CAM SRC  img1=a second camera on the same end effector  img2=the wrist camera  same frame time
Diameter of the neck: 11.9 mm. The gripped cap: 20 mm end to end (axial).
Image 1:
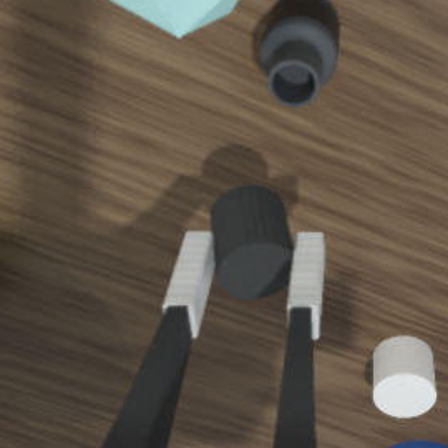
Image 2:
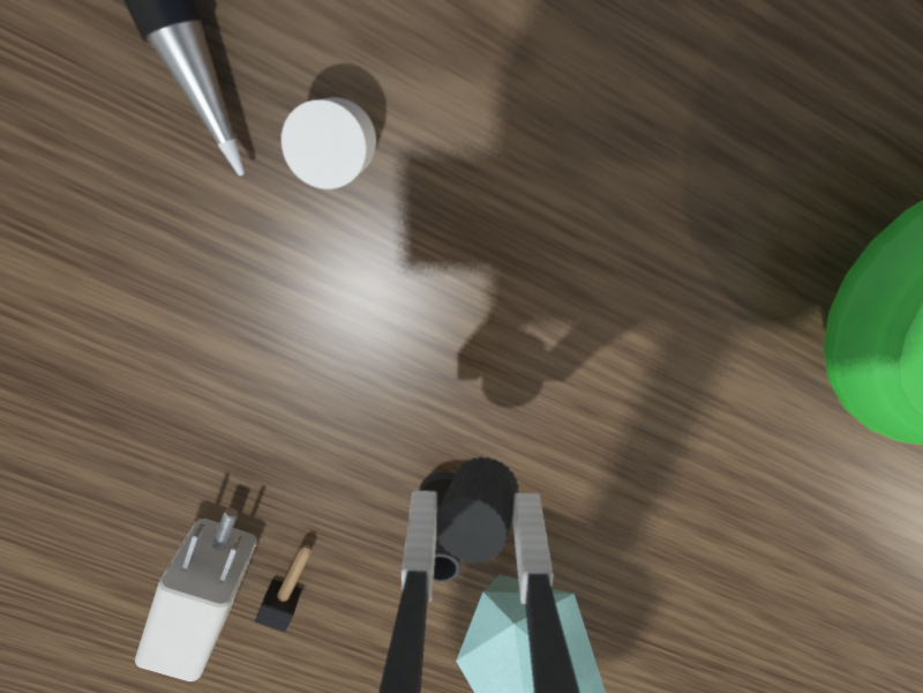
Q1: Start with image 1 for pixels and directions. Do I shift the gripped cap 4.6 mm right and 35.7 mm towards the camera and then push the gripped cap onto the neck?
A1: No. Swing the gripped cap's tail end 14° left and 4° towards the camera, pivoting on its leading end. Then make that move, and push it straight on.
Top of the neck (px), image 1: (293,84)
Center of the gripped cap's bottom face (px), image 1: (247,213)
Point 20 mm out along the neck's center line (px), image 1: (285,128)
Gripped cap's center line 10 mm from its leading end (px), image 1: (252,241)
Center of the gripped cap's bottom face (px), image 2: (486,486)
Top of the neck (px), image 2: (440,568)
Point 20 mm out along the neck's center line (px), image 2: (437,626)
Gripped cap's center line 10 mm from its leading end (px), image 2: (478,507)
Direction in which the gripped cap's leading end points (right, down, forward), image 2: [0.24, -0.30, 0.92]
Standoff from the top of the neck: 2.5 mm
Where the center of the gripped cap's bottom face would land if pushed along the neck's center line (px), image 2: (485,480)
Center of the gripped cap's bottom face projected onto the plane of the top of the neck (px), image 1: (248,207)
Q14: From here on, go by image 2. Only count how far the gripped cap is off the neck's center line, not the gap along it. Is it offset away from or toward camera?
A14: Toward
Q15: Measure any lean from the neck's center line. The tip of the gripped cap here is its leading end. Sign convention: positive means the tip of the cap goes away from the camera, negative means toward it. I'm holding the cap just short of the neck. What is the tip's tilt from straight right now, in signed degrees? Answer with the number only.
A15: 7
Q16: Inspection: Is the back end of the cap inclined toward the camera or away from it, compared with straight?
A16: The back end is inclined 7° toward the camera.
